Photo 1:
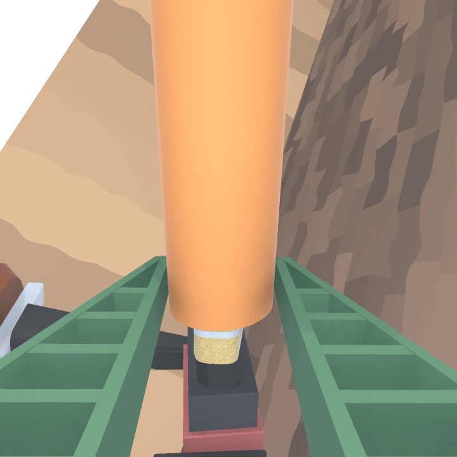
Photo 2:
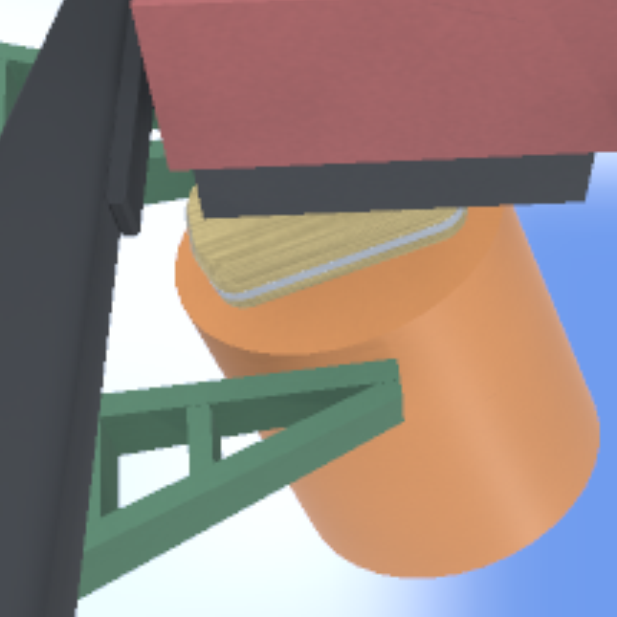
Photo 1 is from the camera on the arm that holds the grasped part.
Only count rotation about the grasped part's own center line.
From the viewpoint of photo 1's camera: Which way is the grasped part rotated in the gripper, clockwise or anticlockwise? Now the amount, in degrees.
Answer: Clockwise, 7.1 degrees
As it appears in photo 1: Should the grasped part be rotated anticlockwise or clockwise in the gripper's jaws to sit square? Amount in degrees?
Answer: Anticlockwise, 7.1 degrees
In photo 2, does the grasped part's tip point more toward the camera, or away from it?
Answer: Toward
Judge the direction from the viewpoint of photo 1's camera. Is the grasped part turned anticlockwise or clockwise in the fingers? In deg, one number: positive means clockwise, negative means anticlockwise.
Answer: 7.1
